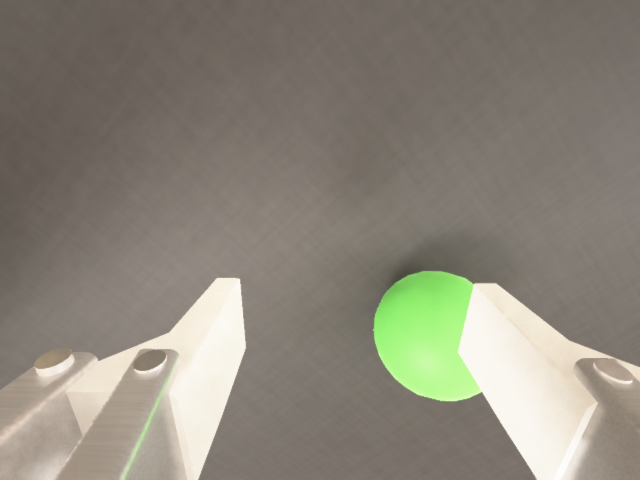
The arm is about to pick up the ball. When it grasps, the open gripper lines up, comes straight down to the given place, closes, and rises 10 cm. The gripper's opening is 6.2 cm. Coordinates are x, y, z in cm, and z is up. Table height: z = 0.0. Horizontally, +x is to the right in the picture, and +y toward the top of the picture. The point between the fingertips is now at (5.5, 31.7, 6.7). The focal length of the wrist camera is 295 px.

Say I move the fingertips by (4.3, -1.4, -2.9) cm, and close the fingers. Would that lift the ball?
No

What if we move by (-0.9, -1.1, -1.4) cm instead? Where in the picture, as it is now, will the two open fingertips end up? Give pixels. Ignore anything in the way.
(228, 318) and (413, 322)

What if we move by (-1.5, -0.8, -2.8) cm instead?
(222, 288) and (387, 292)

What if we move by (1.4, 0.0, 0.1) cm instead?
(293, 316) and (518, 321)

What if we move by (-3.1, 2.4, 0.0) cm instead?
(111, 232) and (359, 237)

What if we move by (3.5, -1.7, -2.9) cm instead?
(355, 308) and (514, 311)

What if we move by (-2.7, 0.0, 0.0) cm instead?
(147, 314) and (369, 319)
